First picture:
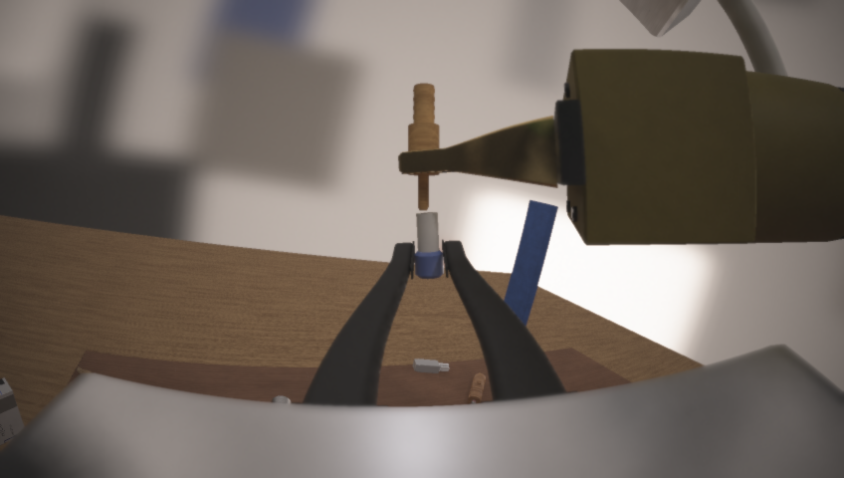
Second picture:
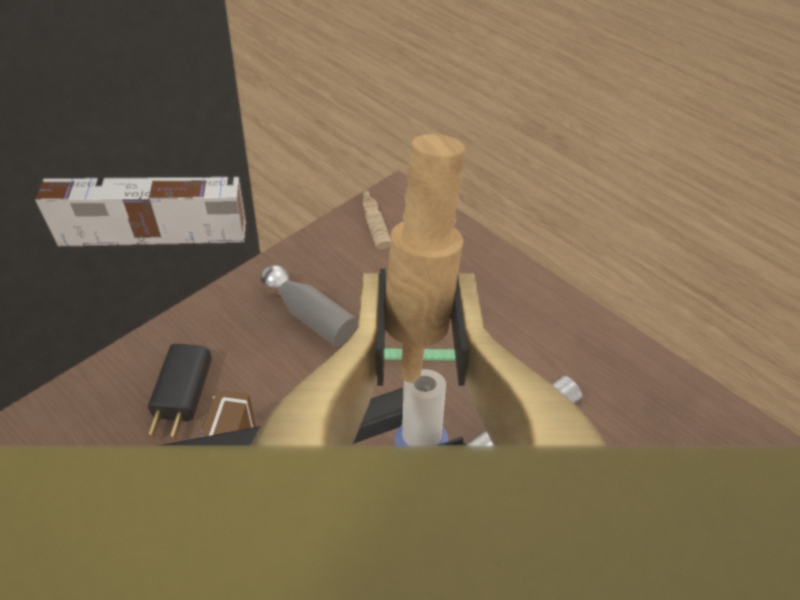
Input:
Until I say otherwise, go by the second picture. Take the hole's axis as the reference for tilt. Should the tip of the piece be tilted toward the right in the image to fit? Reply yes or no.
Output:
yes
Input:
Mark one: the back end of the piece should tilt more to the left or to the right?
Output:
left
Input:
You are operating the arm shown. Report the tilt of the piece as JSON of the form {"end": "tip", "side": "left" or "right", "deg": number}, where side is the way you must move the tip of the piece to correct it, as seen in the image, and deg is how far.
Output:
{"end": "tip", "side": "right", "deg": 3}
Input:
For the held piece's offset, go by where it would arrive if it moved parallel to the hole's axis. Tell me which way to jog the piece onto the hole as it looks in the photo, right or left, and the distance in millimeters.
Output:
Right, 3 millimeters
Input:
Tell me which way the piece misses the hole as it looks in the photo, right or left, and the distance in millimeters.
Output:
Left, 3 millimeters
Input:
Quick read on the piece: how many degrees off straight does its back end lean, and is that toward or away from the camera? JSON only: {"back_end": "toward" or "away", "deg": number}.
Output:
{"back_end": "toward", "deg": 2}
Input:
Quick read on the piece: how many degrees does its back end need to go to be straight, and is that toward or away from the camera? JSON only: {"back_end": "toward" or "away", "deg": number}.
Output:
{"back_end": "away", "deg": 2}
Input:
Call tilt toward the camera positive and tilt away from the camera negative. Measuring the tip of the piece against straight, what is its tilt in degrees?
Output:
-2°
